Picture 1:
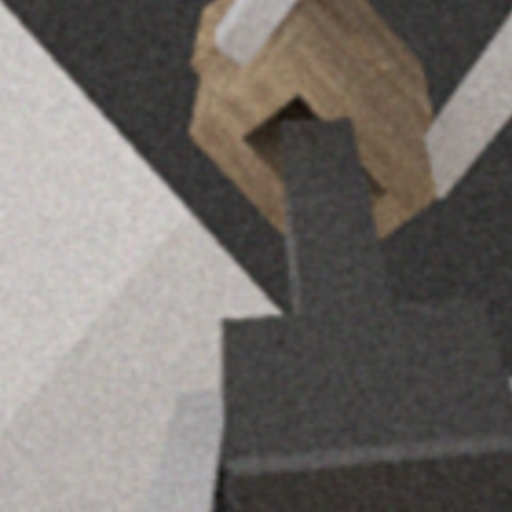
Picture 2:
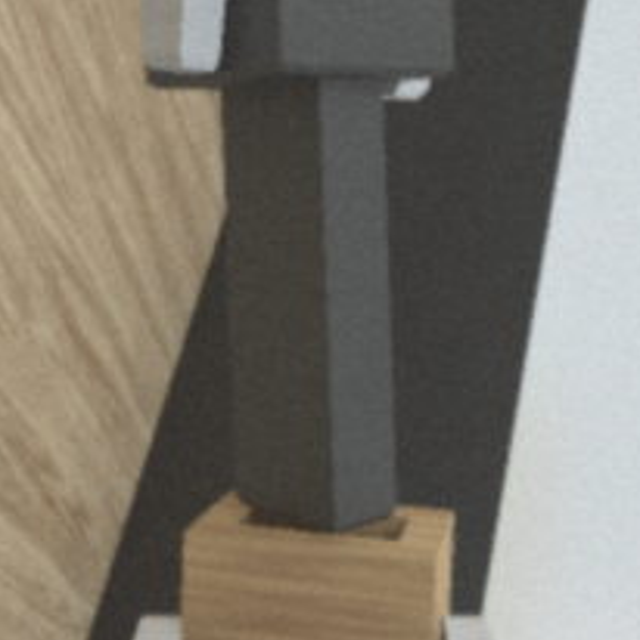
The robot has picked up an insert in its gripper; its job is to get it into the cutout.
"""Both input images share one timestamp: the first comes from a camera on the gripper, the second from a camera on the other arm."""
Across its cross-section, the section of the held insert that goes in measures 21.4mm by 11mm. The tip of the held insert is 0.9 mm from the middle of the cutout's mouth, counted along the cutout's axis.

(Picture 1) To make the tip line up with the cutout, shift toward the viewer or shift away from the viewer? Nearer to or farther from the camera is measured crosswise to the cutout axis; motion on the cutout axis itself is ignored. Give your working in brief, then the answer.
Picture 1: tip at [318, 178], cutout at [315, 166]
Picture 2: tip at [314, 512], cutout at [325, 521]
Let g be the gap along the axis, d the offset away from picture 1's camera, and s the offset to the right in picture 1
s ≈ 0.4 mm
In picture 1 it looks 2.0 mm out along the axis: 0.41 g + 0.91 d = 2.0
In picture 2 it looks 1.2 mm out along the axis: 0.96 g + 0.21 d - 0.18 s = 1.2
Solving: g = 0.9 mm, d = 1.8 mm
So: Toward
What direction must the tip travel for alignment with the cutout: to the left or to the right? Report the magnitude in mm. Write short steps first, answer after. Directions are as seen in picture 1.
Tip at [318, 178], cutout at [315, 166]
Gap along the axis ≈ 0.9 mm
Pushed straight in, it lands at [318, 176]
Its miss has a component of 2.8 px to the right
Scale that way ≈ 6.35 px/mm
Offset = 2.8 / 6.35 = 0.4 mm
So: Left, 0.4 mm
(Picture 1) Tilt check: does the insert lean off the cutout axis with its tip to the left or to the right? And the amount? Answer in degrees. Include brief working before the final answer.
Tip at [318, 178]
50 mm back along its center line: [347, 365]
If it were straight, that would be at [320, 350]
The difference has a component of 26.9 px to the right
At about 8.07 px/mm, that's 26.9 / 8.07 = 3.3 mm
Its back end leans asin(3.3 / 50) = 4° that way, so its tip points to the left
So: Left, 4 degrees
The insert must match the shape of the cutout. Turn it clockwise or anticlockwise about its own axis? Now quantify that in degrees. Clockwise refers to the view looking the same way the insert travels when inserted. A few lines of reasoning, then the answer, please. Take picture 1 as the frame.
Across its tip, its midline runs from [288, 181] to [347, 176]
Matched to the cutout, that would run from [295, 196] to [340, 161]
So it's rolled about 37° clockwise
So: Anticlockwise, 37 degrees
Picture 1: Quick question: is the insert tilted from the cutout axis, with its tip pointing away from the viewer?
No
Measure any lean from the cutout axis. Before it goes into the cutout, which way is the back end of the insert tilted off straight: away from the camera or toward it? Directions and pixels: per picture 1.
The back end is tilted 3° away from the camera.
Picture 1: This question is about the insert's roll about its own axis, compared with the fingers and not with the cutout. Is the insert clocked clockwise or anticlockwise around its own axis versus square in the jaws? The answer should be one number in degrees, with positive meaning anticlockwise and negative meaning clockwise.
0
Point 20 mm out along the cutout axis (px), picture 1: [315, 223]
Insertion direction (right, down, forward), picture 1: [-0.05, -0.28, 0.96]
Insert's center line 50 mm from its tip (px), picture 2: [301, 155]
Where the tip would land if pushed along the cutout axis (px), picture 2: [314, 518]
